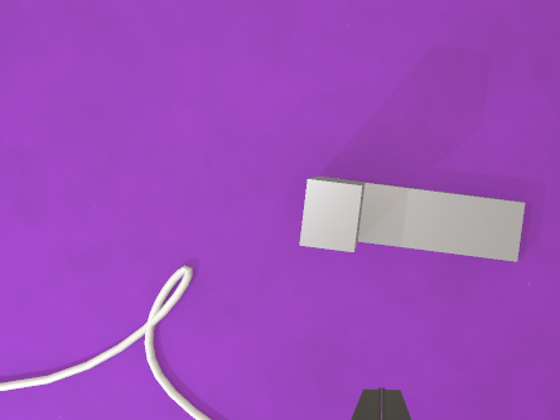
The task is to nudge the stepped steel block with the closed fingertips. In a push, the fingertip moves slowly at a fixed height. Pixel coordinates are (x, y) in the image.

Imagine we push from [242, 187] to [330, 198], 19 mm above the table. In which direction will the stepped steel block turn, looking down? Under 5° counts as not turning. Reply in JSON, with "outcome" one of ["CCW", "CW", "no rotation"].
{"outcome": "no rotation"}
